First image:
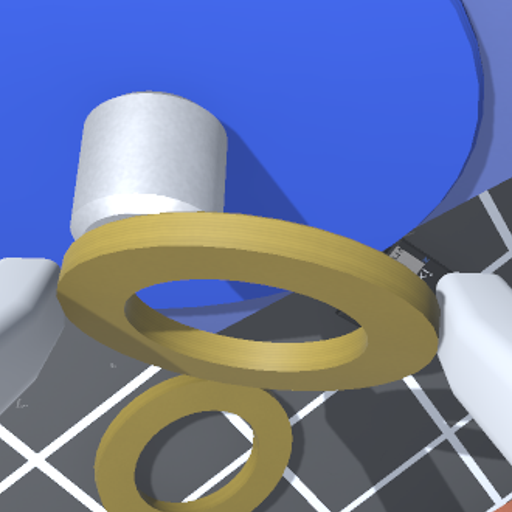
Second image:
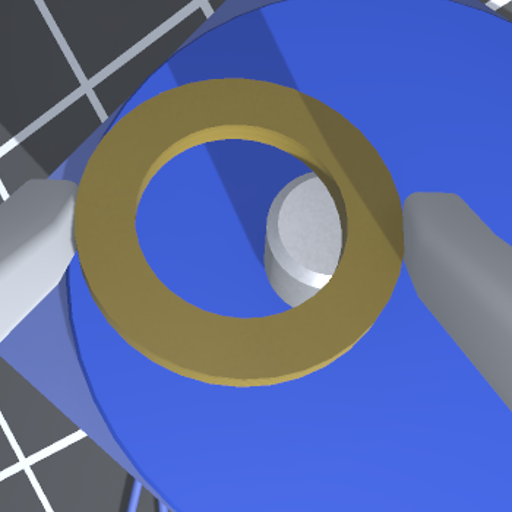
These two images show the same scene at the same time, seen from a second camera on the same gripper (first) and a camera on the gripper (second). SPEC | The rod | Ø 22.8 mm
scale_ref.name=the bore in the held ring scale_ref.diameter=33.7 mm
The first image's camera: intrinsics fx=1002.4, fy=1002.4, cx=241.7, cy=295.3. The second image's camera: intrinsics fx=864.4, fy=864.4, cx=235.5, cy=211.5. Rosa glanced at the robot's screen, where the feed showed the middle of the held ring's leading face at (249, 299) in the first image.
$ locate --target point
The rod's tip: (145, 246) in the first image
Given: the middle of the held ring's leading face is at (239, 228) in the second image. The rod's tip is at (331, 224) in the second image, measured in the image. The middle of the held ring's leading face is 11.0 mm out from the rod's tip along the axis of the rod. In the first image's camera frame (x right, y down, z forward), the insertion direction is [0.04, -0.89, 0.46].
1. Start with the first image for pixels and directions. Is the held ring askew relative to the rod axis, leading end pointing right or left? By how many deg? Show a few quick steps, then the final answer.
Leading end at (249, 299)
10 mm back along its center line: (239, 367)
If it were straight, that would be at (247, 365)
The difference has a component of 7.0 px left
At about 7.41 px/mm, that's 7.0 / 7.41 = 0.9 mm
Its tail end leans asin(0.9 / 10) = 5° that way, so its leading end points right
Final answer: 5 degrees right
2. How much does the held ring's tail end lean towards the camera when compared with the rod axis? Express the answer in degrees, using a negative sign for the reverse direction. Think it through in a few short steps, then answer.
If it were straight, the held ring would be seen about 63° from end-on
It's seen about 68° from end-on
Its tail end leans 68 - 63 = 5° away from the camera, so its leading end points towards the camera
Final answer: -5
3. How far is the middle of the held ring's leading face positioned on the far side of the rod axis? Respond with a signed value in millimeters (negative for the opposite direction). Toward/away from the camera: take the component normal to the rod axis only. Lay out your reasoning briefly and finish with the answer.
The first image: leading end at (249, 299), rod at (145, 246)
The second image: leading end at (239, 228), rod at (331, 224)
Let g be the gap along the axis, d the offset away from the first image's camera, and s the offset to the right in the first image
s ≈ 15.5 mm
In the first image it looks 5.9 mm out along the axis: 0.87 g + 0.49 d - 0.03 s = 5.9
In the second image it looks -4.6 mm out along the axis: 0.37 g + 0.92 d - 0.16 s = -4.6
Solving: g = 11.1 mm, d = -6.8 mm
Final answer: -6.8
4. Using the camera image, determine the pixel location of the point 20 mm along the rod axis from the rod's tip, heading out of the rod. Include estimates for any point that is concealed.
(133, 370)
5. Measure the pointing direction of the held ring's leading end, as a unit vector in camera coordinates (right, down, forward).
[0.14, -0.92, 0.38]
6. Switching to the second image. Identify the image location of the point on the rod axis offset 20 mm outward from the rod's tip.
(343, 178)
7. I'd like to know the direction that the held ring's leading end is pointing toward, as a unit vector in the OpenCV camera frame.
[-0.10, 0.44, 0.89]
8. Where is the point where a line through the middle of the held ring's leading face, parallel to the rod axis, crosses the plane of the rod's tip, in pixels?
(239, 250)
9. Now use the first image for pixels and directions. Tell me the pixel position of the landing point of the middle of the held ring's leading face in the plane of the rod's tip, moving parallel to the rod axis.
(252, 231)
